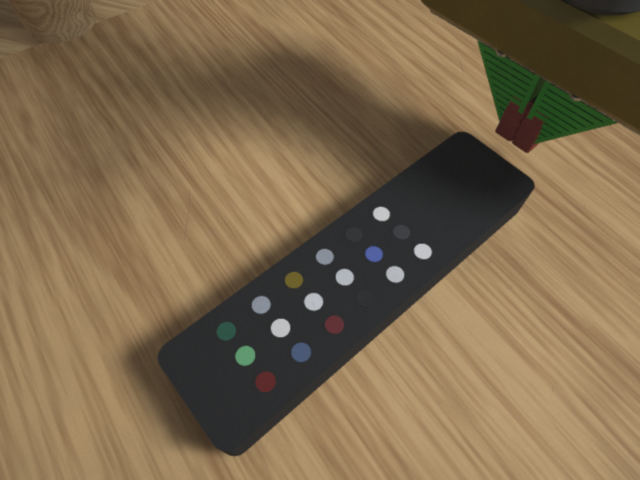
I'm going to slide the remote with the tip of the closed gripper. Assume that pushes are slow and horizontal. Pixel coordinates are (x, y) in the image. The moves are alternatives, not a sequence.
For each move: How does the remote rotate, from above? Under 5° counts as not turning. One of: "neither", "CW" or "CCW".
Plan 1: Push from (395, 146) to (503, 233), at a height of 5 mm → CW
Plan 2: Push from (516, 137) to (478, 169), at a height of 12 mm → neither
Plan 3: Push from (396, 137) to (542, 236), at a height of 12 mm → CW
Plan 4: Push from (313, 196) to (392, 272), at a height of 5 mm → CW
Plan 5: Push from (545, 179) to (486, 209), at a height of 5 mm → neither
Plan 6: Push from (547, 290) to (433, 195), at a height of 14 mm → CCW
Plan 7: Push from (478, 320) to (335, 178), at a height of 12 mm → CCW
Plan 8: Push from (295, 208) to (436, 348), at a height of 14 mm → CCW
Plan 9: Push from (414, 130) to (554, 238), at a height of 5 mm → CW
